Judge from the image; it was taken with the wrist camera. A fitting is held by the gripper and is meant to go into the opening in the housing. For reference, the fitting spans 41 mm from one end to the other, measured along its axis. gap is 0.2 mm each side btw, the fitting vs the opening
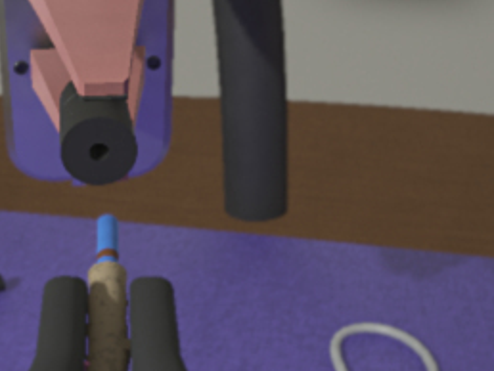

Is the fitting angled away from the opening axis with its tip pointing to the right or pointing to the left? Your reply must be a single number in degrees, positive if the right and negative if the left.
5
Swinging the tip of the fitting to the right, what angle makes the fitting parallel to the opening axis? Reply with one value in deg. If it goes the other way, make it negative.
-5
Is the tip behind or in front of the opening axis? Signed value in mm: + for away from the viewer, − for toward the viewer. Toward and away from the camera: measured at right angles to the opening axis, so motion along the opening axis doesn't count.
5.8
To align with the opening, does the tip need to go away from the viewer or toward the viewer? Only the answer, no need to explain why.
toward
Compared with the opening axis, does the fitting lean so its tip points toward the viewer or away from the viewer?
toward
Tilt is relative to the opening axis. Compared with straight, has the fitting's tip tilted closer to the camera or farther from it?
Closer to the camera.
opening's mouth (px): [99, 152]
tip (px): [108, 222]
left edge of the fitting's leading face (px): [97, 223]
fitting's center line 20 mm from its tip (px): [107, 305]
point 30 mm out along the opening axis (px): [110, 238]
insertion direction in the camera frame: [-0.05, -0.58, 0.82]
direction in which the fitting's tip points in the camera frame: [0.02, -0.70, 0.71]
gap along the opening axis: 16.7 mm
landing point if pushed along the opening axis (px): [102, 176]
